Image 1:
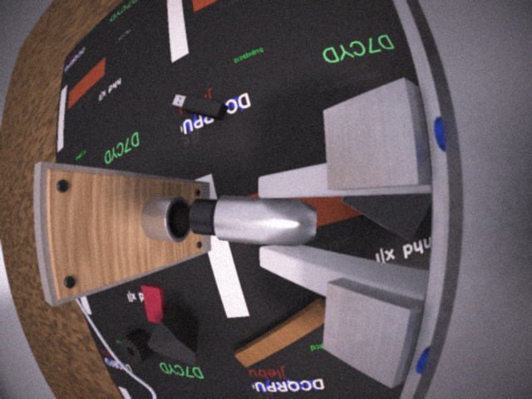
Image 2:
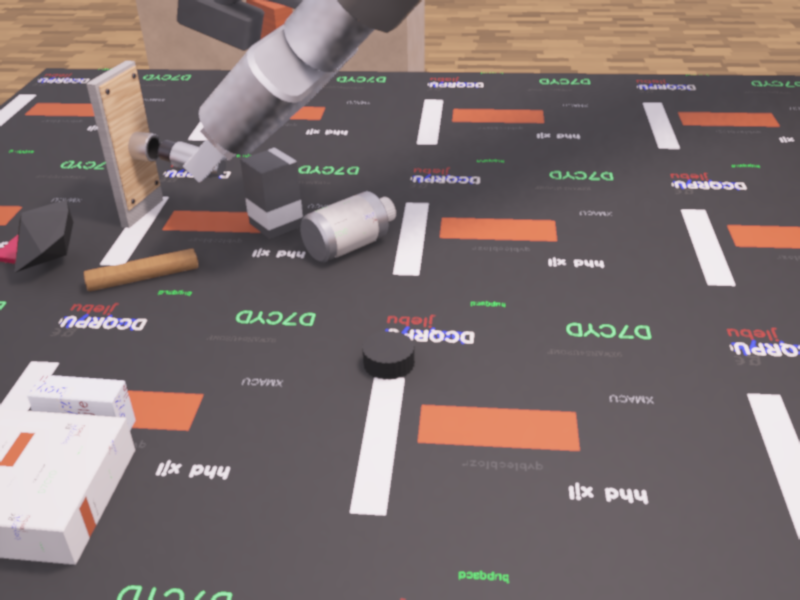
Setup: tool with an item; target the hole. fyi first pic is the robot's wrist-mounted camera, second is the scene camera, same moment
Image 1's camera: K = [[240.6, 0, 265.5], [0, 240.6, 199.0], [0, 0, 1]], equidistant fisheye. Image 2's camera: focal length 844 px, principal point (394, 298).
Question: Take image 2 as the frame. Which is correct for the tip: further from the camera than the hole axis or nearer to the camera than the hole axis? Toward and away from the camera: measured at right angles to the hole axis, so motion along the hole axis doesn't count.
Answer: Further

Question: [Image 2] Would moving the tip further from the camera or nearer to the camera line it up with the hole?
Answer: Nearer

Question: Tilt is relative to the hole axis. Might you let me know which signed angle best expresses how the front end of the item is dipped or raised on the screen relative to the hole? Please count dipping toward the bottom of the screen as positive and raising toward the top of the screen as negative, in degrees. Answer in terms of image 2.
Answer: -7.9°

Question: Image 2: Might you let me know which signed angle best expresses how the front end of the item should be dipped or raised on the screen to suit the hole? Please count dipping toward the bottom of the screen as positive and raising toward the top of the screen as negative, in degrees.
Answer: +7.9°
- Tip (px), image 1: (192, 215)
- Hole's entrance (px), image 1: (179, 219)
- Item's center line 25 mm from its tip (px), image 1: (247, 219)
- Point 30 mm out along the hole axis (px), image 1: (241, 220)
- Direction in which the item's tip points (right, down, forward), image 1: [-0.99, -0.04, 0.16]
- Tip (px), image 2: (162, 149)
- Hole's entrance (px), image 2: (153, 147)
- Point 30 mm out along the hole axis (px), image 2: (188, 153)
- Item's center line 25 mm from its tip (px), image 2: (190, 158)
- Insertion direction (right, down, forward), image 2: [-0.94, -0.18, 0.29]
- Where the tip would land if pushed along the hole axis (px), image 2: (154, 148)
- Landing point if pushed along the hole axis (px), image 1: (181, 215)

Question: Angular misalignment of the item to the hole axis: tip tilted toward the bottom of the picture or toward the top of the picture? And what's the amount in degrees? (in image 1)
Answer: 3.0° up

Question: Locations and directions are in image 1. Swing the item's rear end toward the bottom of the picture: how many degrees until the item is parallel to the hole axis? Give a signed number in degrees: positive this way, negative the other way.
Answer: -3.0
